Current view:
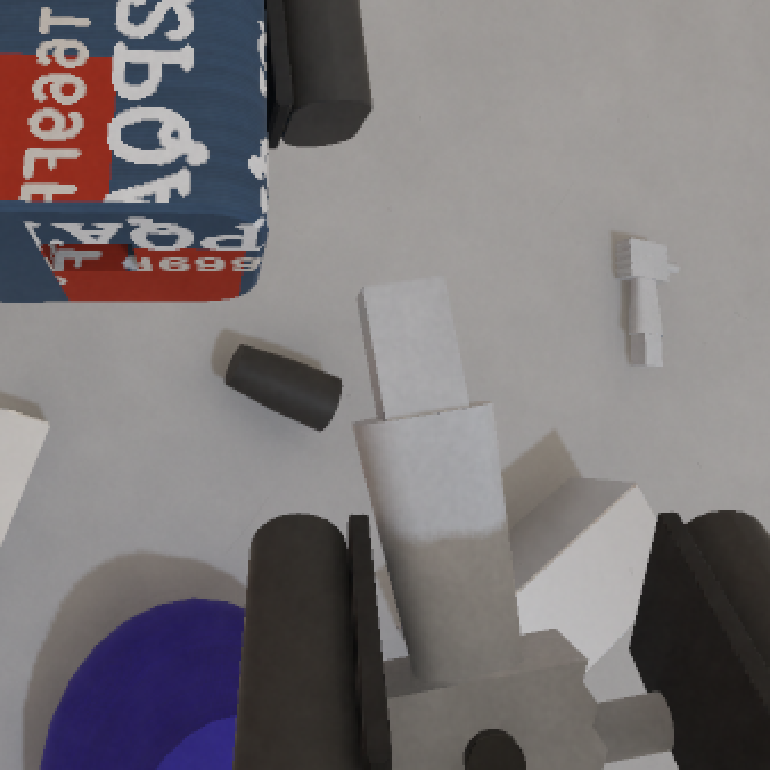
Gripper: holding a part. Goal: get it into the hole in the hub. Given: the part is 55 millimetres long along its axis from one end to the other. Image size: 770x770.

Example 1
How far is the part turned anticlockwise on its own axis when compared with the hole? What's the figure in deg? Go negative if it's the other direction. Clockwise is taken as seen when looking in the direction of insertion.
+7
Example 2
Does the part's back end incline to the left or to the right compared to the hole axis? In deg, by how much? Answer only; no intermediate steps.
right, 8°
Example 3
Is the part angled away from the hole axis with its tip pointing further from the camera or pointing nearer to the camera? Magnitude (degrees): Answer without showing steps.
nearer, 9°
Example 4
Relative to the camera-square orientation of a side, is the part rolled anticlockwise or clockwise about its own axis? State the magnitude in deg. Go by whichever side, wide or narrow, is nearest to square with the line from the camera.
clockwise, 9°
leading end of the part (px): (397, 284)
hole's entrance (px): (91, 258)
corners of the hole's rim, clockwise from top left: (38, 243), (132, 244), (139, 271), (54, 271)
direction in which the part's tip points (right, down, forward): [-0.16, -0.96, 0.22]
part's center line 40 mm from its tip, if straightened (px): (433, 715)
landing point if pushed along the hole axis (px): (395, 256)
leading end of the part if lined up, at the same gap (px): (89, 287)
